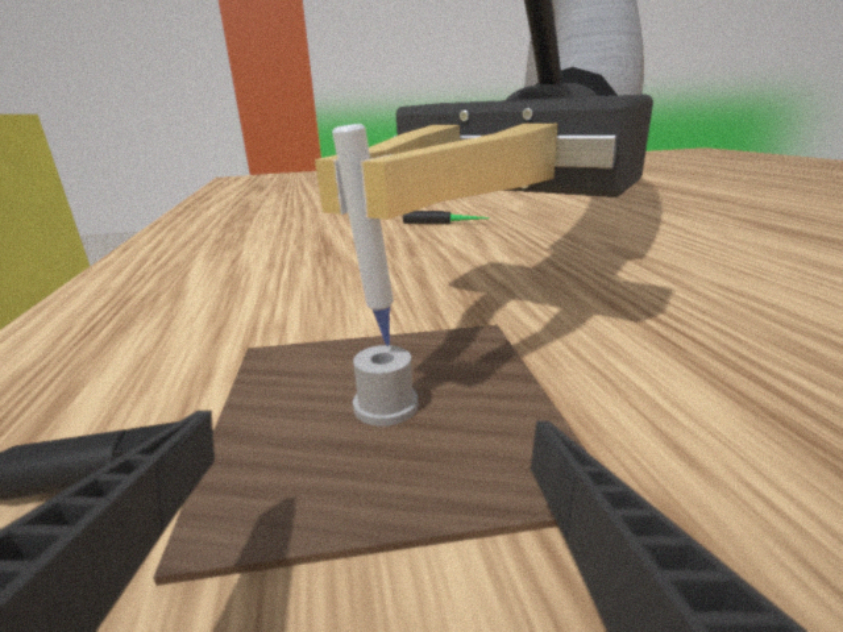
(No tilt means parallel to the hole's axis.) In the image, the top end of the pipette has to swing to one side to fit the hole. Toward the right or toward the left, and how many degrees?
Toward the right, 5.4°
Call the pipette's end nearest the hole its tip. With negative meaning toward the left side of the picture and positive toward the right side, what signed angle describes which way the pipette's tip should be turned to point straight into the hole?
-5.4°
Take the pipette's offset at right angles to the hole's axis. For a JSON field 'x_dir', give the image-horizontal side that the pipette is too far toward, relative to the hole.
right
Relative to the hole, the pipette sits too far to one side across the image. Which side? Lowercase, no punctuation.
right
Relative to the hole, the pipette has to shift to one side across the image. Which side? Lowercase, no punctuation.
left
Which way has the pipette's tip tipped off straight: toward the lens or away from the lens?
Away from the lens, by 2.6°.
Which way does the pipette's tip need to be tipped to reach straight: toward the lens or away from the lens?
Toward the lens, by 2.6°.
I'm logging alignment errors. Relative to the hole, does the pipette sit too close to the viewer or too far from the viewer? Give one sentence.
It sits too far from the viewer.
